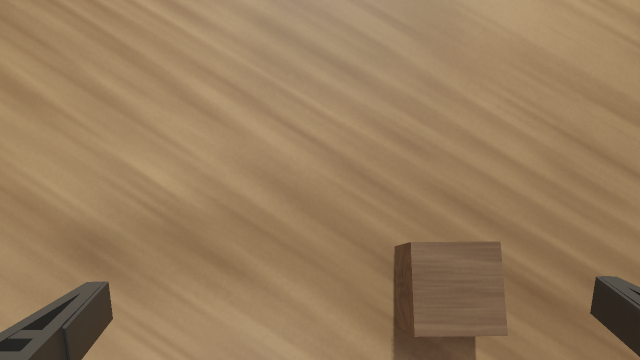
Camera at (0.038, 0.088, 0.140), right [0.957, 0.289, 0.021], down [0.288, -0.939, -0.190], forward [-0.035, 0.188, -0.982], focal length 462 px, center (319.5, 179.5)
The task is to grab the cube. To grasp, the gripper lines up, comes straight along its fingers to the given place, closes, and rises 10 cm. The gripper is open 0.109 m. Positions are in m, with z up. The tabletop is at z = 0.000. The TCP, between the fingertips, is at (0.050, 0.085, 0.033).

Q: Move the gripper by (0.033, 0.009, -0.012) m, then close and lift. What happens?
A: It's held firmly, and lifts cleanly.
